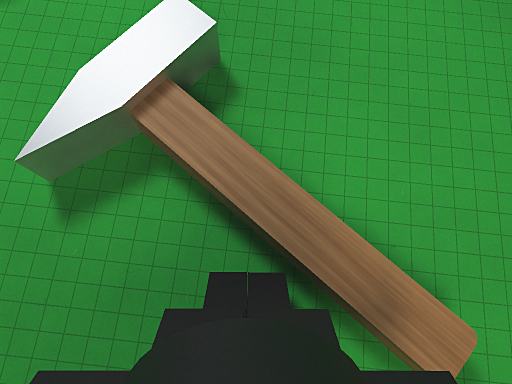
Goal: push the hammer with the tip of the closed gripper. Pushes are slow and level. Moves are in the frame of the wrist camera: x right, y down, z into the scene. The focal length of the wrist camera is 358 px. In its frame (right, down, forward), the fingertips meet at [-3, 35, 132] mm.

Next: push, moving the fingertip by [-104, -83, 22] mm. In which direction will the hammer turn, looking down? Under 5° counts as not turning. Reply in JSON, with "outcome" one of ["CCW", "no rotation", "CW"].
{"outcome": "CW"}

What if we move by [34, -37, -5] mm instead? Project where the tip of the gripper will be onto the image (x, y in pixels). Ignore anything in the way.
[341, 188]

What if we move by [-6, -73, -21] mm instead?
[226, 68]

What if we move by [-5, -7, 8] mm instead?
[234, 264]
